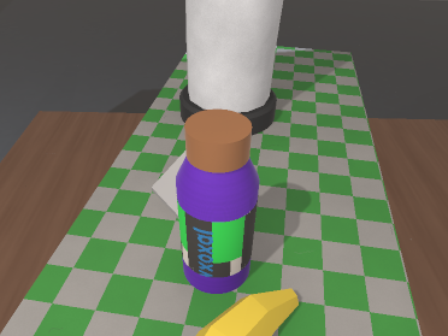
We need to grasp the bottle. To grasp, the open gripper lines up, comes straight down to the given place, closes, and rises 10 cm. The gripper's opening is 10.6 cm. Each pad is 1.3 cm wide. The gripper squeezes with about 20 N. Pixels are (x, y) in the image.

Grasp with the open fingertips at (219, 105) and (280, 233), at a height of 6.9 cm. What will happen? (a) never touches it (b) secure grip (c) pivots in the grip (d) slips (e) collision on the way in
d
